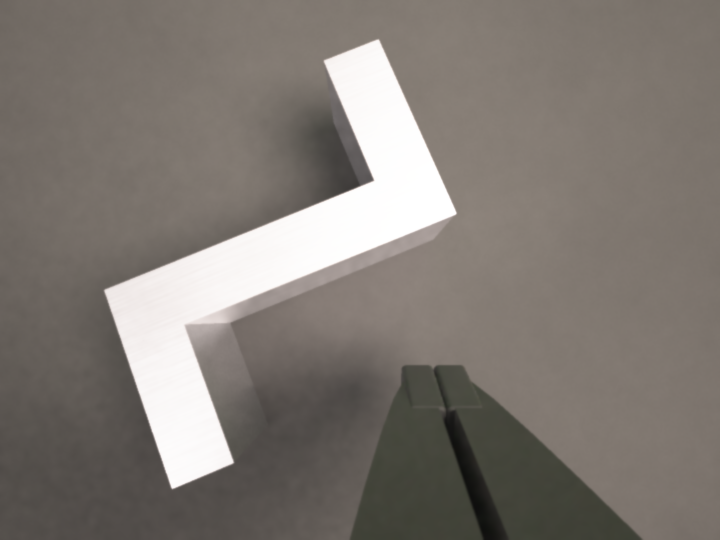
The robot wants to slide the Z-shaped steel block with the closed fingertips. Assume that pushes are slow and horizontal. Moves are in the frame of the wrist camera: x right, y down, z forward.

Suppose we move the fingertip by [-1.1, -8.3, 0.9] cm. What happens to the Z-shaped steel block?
It slides, and turns counterclockwise by about 40° (seen from above).

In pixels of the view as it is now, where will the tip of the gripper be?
[385, 80]

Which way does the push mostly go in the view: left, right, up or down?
up

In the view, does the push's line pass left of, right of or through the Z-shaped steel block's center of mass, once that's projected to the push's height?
Right of it

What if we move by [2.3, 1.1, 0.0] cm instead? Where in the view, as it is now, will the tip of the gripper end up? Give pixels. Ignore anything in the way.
[522, 441]
